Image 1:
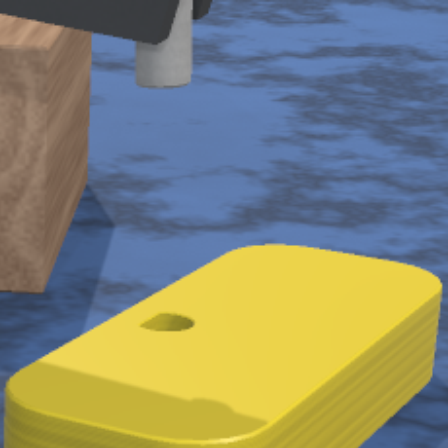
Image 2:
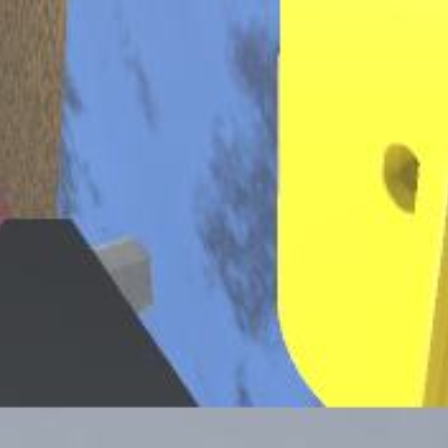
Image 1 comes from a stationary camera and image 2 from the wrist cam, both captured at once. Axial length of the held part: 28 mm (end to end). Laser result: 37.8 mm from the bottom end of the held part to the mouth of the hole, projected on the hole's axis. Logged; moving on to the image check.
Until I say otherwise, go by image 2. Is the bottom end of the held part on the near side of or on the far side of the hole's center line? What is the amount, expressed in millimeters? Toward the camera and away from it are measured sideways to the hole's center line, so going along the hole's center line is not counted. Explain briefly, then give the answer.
Image 2: tip at (143, 271), hole at (402, 179)
Image 1: tip at (161, 83), hole at (164, 321)
Let g be the gap along the axis, d the offset away from image 2's camera, and s the offset downward in image 2
s ≈ 1.4 mm
In image 2 it looks 31.2 mm out along the axis: 0.85 g + 0.52 d = 31.2
In image 1 it looks -2.4 mm across the axis (right is positive): 0.98 d - 0.22 s = -2.4
Solving: g = 38.0 mm, d = -2.1 mm
So: Near side, 2.1 mm

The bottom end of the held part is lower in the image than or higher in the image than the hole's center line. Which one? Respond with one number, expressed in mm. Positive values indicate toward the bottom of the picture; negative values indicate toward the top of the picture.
1.4

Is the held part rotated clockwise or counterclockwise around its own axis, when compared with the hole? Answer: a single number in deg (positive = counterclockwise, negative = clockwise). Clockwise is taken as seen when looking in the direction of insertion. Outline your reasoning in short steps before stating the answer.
Across its tip, its midline runs from (141, 244) to (145, 298)
Matched to the hole, that would run from (141, 244) to (145, 298)
So it's rolled about 0°
So: 0
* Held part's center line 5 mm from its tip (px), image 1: (161, 50)
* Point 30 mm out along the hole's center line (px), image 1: (174, 136)
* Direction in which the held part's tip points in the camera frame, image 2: [0.93, -0.29, 0.23]
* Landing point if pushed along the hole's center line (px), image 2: (414, 186)
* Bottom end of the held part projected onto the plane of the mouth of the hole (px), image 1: (150, 319)

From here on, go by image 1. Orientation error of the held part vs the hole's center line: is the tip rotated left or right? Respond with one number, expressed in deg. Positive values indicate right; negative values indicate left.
2

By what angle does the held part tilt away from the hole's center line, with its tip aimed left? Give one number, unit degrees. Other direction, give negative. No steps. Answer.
-2
